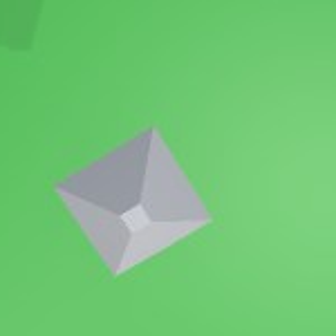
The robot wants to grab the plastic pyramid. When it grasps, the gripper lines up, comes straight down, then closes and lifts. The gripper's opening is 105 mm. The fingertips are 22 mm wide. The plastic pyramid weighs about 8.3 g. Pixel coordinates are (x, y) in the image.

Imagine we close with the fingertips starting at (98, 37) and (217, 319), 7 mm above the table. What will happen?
It slips out of the fingers as they lift.
